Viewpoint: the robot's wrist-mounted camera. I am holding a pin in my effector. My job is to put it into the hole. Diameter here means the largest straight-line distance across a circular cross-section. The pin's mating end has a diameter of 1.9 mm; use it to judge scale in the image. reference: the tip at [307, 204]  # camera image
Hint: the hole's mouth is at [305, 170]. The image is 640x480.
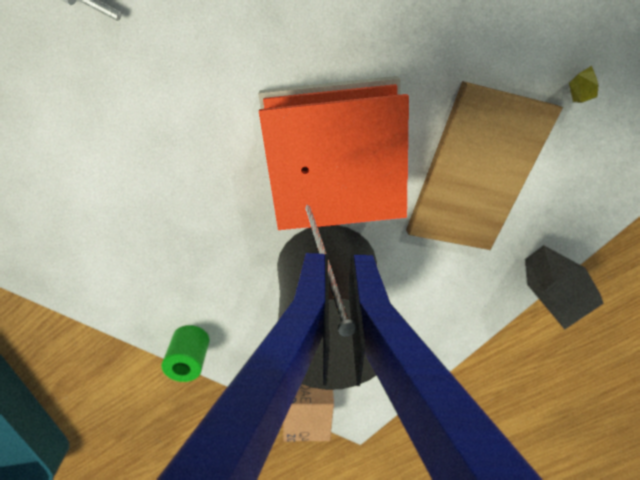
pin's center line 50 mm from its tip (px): [334, 289]
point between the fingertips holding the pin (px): [338, 271]
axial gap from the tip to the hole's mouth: 30.2 mm
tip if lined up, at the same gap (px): [305, 200]
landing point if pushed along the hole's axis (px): [306, 174]
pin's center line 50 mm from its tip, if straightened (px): [309, 287]
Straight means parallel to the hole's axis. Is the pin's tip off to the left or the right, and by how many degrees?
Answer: The left, 7°
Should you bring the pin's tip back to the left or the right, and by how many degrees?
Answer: The right, 7°
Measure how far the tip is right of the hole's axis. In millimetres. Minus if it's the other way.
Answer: 0.3
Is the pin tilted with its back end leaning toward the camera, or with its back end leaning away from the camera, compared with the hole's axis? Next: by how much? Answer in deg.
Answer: away, 1°
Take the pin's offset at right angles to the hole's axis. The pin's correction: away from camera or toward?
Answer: Toward the camera.
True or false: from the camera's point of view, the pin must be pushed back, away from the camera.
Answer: False
